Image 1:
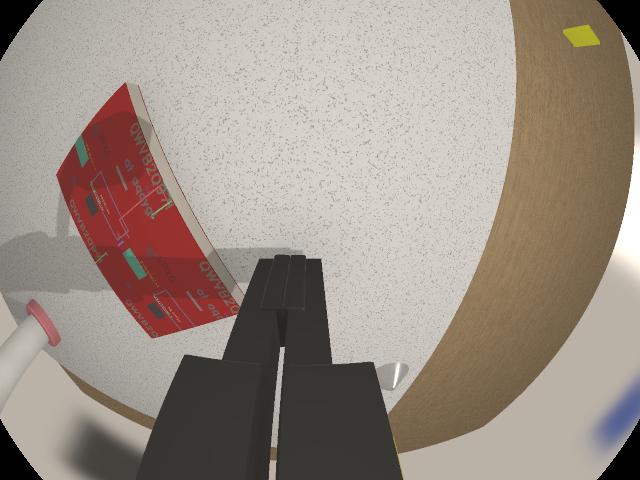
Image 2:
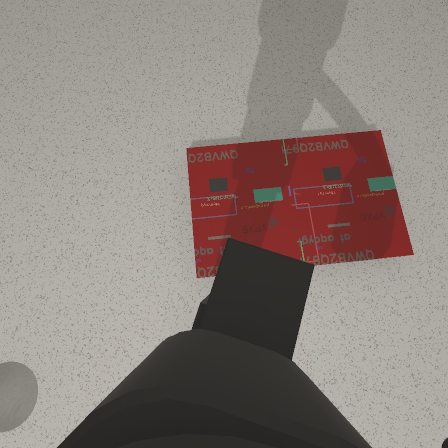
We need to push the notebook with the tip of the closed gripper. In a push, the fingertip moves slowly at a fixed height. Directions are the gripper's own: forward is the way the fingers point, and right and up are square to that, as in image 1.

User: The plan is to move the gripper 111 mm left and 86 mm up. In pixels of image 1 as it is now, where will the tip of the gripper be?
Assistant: [108, 136]

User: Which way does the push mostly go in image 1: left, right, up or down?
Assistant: left

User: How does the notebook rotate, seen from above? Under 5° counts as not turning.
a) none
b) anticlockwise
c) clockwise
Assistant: b
